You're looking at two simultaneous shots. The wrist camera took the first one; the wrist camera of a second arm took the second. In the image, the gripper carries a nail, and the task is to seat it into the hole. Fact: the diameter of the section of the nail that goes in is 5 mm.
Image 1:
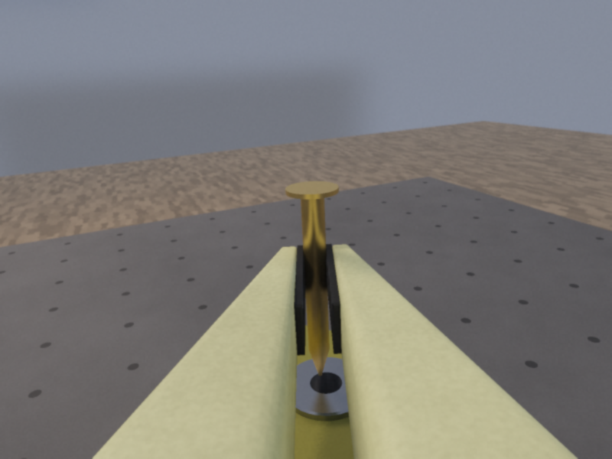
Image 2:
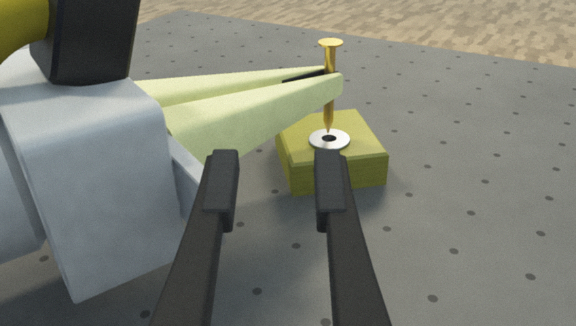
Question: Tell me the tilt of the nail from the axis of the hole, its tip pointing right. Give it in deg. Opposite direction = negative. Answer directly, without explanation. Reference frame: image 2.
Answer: 0

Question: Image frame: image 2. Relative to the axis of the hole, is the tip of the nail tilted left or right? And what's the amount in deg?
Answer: 0°

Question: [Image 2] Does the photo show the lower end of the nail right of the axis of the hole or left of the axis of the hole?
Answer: left

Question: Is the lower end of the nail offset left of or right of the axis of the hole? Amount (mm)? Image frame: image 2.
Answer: 1 mm left

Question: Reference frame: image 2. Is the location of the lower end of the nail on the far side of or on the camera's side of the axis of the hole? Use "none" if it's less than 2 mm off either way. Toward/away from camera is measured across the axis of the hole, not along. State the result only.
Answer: none

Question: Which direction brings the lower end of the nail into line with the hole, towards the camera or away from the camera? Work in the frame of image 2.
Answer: towards

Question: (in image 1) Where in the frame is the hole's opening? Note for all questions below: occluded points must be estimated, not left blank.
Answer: (326, 382)

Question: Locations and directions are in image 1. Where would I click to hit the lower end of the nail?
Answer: (320, 374)

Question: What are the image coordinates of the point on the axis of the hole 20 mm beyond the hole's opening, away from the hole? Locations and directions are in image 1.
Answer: (323, 311)

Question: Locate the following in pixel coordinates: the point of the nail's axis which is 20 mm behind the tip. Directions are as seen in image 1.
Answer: (317, 302)

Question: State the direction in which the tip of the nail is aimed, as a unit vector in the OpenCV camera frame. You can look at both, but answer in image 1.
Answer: [0.05, 0.94, 0.34]

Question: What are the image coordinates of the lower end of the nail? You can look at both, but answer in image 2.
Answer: (327, 133)

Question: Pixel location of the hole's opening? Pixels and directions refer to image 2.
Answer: (329, 138)

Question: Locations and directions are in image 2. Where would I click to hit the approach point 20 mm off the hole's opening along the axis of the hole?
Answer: (330, 101)

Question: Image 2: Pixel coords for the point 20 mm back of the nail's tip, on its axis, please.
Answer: (328, 96)

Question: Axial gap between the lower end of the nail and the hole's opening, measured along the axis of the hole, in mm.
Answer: 2 mm

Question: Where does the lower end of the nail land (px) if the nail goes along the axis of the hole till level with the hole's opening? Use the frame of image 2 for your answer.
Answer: (327, 137)

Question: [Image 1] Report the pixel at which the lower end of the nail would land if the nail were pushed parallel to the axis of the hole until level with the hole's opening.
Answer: (320, 382)
